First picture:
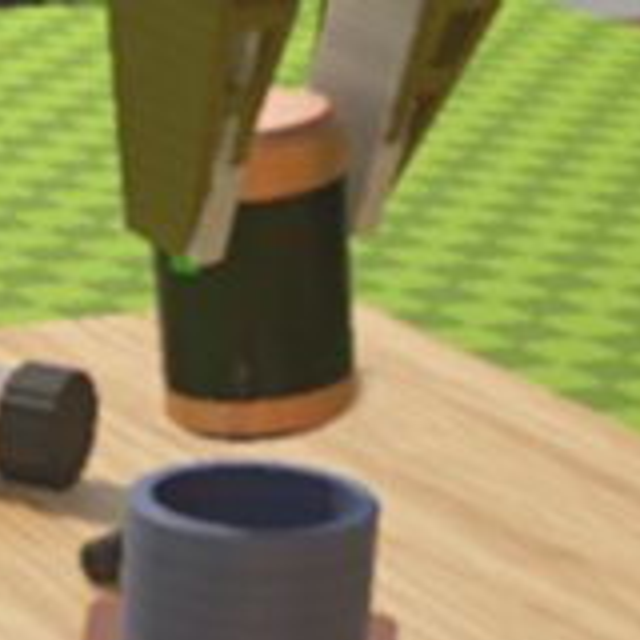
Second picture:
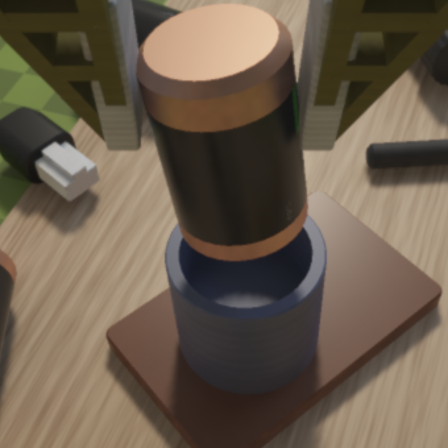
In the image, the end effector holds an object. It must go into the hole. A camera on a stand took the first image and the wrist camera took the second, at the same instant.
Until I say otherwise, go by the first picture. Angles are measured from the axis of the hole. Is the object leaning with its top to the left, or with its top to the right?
Top to the left

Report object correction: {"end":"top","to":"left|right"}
{"end":"top","to":"right"}

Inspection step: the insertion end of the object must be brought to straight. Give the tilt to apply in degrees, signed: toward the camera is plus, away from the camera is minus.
2°

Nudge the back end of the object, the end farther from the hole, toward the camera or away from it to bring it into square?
Away from it

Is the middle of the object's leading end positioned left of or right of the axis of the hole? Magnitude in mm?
0 mm
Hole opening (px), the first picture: (253, 495)
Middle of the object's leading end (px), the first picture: (261, 416)
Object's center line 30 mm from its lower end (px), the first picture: (247, 193)
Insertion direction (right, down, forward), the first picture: [-0.02, 0.90, 0.44]
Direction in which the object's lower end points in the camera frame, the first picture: [0.12, 0.88, 0.46]
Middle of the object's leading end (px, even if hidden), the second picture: (243, 218)
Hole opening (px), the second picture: (245, 251)
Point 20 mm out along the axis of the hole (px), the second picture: (242, 187)
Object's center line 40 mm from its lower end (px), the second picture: (210, 43)
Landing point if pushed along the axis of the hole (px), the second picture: (245, 252)
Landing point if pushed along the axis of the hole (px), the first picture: (255, 496)

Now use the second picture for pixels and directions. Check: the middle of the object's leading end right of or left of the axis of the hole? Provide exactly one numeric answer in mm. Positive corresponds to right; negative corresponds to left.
0

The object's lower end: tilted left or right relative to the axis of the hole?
Right
